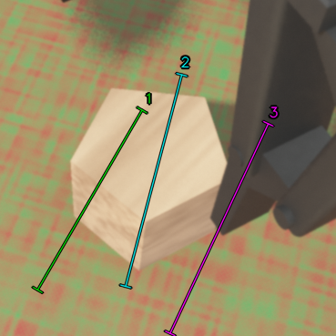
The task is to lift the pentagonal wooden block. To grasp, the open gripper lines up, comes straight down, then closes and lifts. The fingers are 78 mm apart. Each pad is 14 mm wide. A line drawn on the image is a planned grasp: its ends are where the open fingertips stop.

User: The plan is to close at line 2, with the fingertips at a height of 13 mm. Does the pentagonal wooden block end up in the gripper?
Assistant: Yes
